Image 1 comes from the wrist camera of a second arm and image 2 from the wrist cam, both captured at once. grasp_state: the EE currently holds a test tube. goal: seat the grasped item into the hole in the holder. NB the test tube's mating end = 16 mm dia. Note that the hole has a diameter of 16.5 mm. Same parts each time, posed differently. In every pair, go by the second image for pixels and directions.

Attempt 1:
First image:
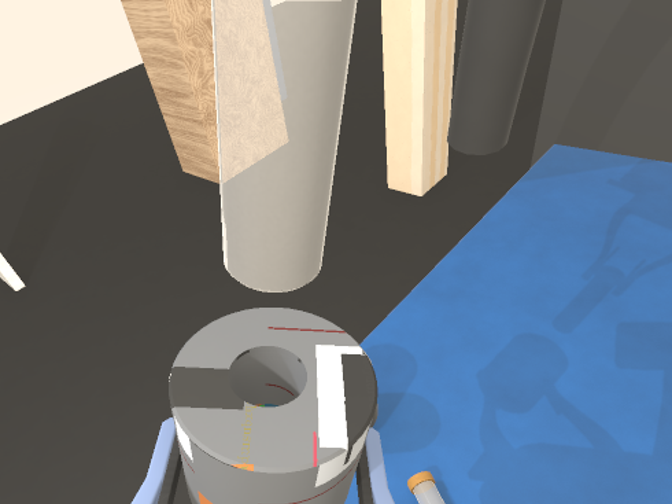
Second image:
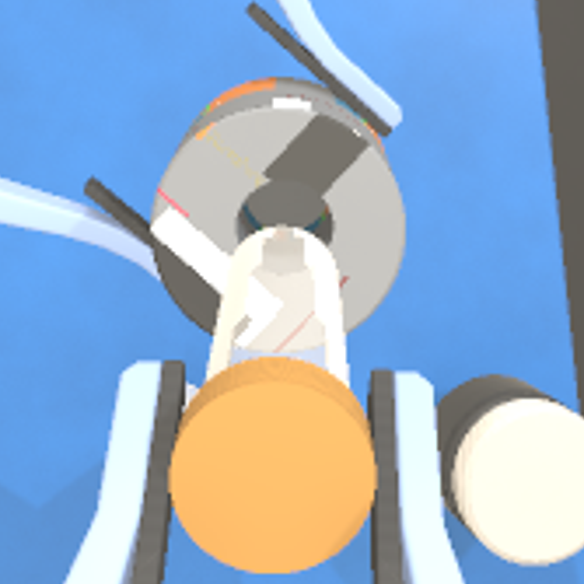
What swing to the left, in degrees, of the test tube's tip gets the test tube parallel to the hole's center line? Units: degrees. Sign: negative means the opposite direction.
0

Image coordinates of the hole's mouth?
(284, 227)

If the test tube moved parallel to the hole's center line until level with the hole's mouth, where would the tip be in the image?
(284, 227)

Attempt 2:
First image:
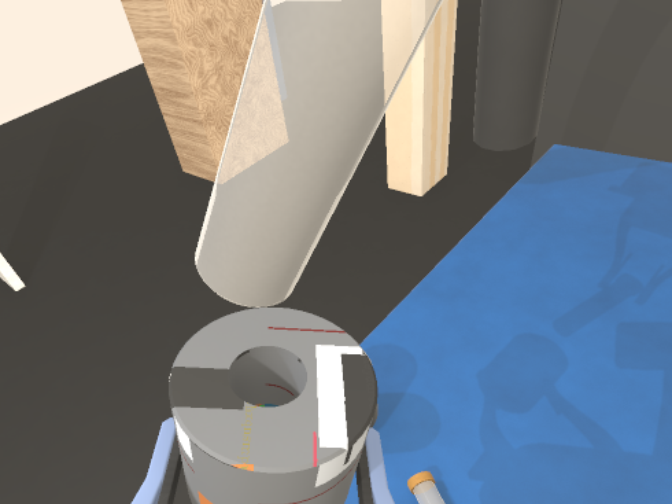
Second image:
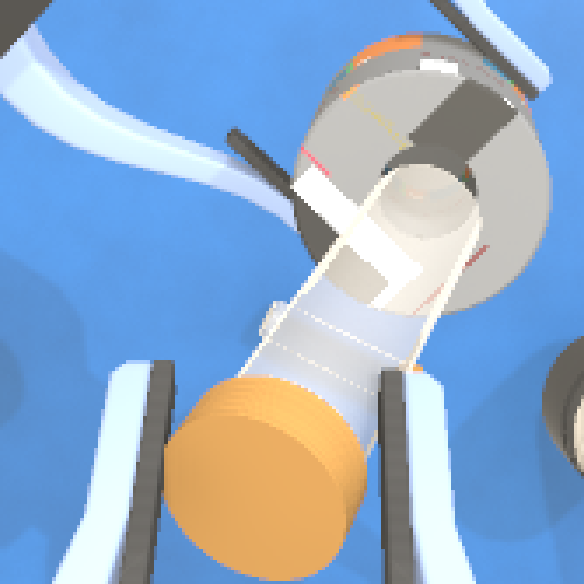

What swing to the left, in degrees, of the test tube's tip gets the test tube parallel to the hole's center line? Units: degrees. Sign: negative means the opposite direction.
15

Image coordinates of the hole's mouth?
(426, 192)

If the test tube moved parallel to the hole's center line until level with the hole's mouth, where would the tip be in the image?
(427, 158)

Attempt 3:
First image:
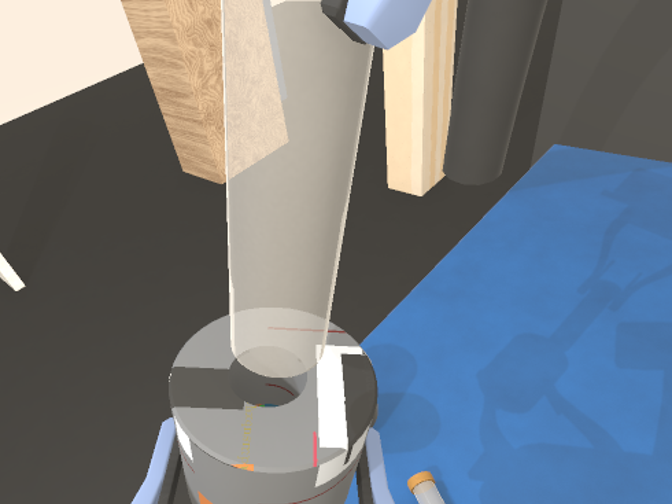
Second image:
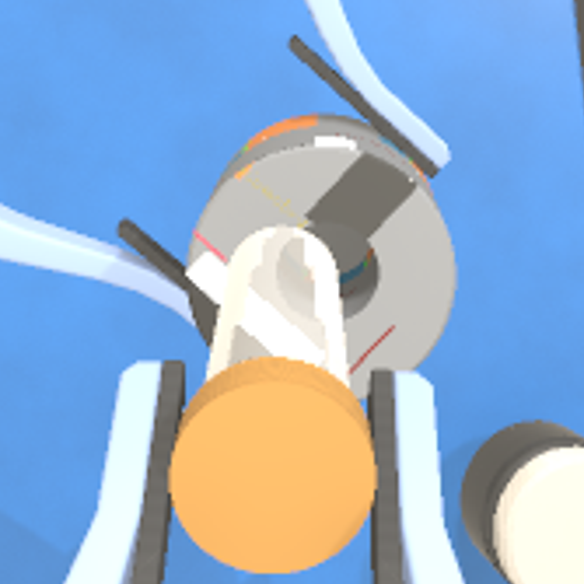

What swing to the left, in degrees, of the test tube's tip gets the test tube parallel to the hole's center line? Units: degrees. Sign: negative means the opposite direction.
-1

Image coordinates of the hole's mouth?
(327, 272)

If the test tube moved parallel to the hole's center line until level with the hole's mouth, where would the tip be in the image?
(286, 249)
